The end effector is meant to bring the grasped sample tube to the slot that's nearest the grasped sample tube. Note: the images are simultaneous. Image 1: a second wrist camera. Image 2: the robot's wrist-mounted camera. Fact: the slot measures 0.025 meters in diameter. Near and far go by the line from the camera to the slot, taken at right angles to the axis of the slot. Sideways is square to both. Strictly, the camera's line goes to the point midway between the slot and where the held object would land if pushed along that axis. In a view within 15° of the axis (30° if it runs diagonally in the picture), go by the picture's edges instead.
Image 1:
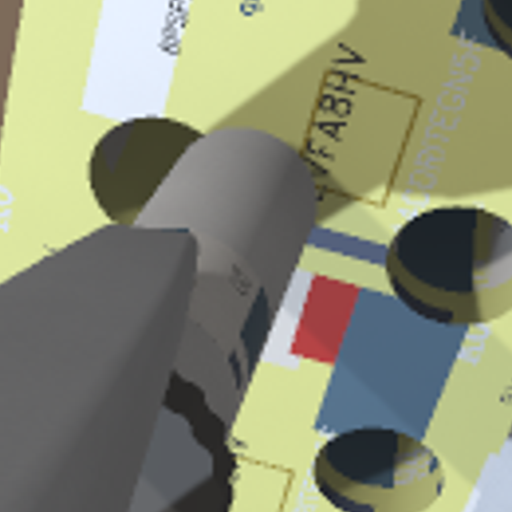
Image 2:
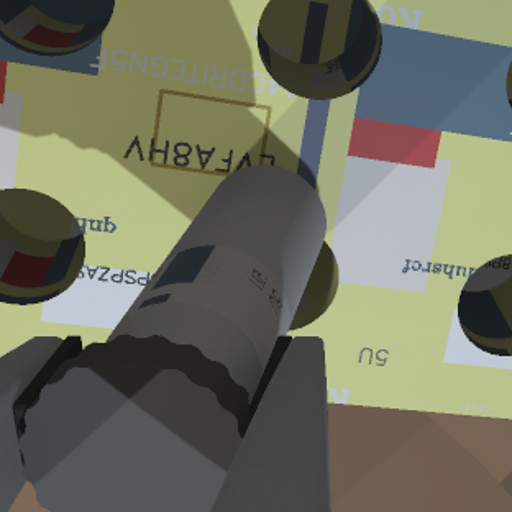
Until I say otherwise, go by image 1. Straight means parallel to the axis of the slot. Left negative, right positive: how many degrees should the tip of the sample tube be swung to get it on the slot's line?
-6°
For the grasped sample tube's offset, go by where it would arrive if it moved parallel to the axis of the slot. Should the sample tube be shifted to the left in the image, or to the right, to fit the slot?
It should be shifted to the left.
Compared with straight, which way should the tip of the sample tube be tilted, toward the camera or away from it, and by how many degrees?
Toward the camera, 11°
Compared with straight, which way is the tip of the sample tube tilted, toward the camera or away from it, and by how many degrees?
Away from the camera, 11°
